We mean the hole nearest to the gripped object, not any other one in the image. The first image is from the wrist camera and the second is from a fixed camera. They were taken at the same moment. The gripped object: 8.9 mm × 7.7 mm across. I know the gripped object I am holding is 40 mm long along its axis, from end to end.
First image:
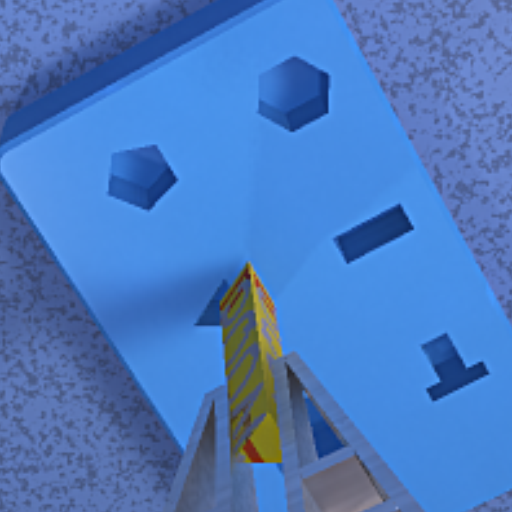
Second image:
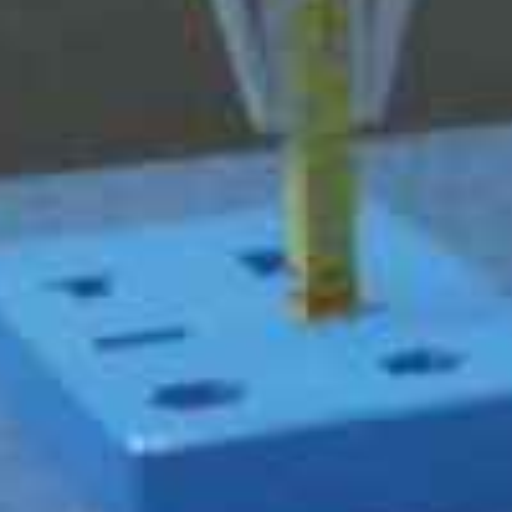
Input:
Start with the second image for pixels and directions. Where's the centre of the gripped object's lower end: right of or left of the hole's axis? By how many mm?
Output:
4.6 mm left
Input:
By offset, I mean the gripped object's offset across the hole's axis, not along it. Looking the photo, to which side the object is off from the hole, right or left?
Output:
Left
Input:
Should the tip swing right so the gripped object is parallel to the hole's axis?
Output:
Yes
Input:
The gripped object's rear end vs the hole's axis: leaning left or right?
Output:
Right
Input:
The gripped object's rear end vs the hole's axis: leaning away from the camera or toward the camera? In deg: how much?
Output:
0.6° away
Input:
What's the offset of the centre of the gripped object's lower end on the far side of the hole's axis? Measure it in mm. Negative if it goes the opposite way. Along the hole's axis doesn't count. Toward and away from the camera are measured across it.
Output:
-3.2
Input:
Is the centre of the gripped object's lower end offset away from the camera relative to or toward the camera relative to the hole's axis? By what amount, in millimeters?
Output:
3.2 mm toward
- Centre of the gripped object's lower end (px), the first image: (247, 288)
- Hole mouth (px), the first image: (224, 311)
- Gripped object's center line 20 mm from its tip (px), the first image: (256, 358)
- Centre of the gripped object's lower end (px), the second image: (318, 314)
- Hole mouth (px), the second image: (355, 308)
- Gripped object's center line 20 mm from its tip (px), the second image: (313, 155)
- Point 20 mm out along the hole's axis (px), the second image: (345, 149)
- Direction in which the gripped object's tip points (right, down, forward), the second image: [0.04, 0.94, 0.33]
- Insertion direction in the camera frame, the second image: [0.08, 0.94, 0.34]
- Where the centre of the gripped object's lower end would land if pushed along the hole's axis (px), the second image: (318, 317)
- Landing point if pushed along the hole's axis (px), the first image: (247, 287)
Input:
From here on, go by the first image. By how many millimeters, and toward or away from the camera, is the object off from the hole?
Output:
3.5 mm toward the camera.
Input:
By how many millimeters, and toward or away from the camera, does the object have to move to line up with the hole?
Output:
3.5 mm away from the camera.
